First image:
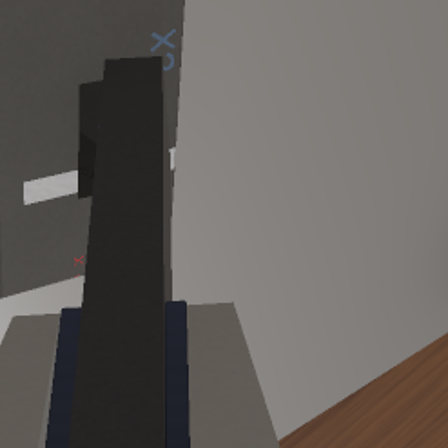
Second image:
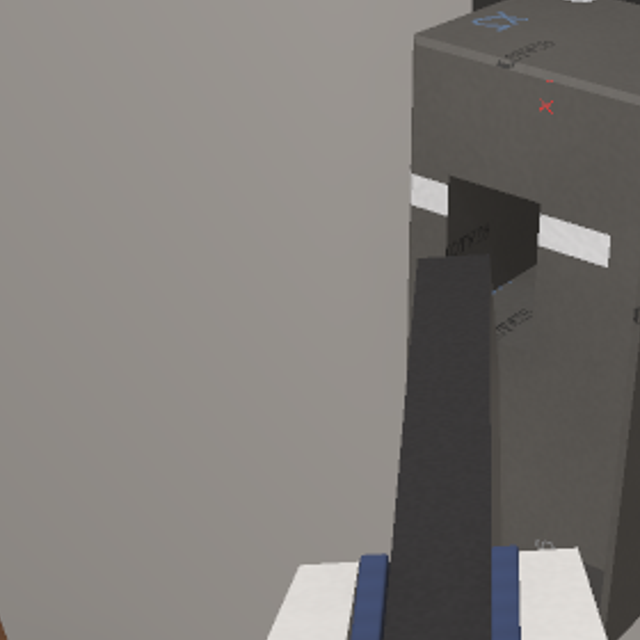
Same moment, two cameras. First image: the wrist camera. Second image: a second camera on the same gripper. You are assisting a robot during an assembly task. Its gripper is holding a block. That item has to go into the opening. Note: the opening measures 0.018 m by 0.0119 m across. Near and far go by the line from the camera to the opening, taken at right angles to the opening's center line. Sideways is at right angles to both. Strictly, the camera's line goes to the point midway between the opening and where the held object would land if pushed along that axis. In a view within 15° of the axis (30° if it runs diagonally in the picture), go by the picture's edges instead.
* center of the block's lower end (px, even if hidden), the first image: (138, 102)
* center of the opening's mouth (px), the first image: (114, 135)
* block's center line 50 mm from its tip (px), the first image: (131, 297)
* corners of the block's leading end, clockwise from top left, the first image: (109, 61), (158, 58), (165, 142), (118, 145)
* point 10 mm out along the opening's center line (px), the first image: (151, 163)
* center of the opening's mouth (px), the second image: (490, 265)
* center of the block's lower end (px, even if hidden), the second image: (459, 312)
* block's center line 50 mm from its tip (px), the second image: (451, 560)
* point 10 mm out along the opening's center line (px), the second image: (440, 295)
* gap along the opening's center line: 2.3 mm
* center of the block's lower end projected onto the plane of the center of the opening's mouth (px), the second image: (470, 305)
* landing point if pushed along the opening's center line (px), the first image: (129, 96)
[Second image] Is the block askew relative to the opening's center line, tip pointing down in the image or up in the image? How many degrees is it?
up, 20°
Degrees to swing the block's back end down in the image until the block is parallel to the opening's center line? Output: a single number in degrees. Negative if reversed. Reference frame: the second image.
-20
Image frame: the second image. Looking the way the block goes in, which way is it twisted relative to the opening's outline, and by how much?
Counterclockwise, 7°
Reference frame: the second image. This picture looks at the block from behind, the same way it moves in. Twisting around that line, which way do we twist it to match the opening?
Clockwise.
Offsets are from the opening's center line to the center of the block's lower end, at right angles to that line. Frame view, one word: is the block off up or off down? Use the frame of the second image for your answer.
down
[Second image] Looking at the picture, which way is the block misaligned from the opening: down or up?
Down
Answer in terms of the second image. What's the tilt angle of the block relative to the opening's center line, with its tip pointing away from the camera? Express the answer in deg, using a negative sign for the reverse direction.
26
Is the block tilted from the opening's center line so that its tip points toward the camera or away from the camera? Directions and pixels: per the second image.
away
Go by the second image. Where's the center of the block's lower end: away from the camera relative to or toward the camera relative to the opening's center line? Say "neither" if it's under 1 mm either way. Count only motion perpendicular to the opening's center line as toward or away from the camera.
away
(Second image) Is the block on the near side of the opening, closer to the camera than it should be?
No
